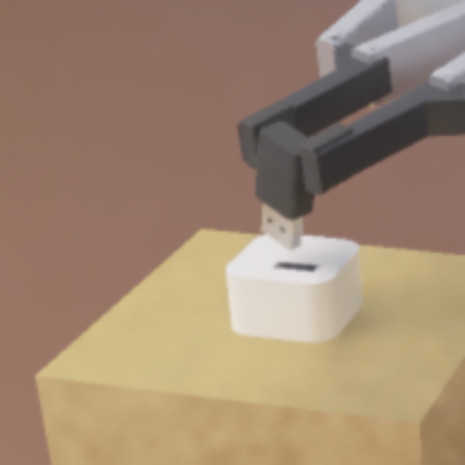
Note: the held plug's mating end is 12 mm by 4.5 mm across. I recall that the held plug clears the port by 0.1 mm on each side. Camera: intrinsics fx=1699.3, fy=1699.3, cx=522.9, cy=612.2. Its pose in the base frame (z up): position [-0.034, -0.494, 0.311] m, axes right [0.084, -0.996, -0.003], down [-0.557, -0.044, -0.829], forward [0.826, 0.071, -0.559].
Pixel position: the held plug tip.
(281, 238)
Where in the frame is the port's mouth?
(296, 266)
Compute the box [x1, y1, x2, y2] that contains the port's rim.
[273, 261, 319, 272]
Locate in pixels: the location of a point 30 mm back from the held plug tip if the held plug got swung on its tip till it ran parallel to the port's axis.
(272, 134)
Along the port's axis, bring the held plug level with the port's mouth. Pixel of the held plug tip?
(283, 265)
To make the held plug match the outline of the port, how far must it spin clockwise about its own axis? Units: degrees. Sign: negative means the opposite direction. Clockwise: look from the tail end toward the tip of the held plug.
-26
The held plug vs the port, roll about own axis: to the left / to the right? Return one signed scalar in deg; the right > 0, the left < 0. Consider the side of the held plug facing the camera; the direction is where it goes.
-26
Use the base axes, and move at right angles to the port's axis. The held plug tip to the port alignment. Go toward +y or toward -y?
-y
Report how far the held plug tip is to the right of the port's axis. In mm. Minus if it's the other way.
-3.6
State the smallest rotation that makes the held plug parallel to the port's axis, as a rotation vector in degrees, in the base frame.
[-11, 13, 0]
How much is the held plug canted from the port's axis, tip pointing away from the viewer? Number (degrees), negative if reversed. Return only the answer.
16
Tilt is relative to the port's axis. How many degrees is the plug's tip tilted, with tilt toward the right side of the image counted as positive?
-8°
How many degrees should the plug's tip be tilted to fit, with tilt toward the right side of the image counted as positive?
8°
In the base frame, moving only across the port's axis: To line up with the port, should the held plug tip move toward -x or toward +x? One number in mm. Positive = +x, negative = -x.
-0.5
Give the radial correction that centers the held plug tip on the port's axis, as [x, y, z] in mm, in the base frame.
[-0.5, -3.8, 0.0]
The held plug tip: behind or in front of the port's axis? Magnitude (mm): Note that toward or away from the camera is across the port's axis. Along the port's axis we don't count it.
Behind, 1.4 mm
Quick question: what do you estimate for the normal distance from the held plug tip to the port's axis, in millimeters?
3.9 mm
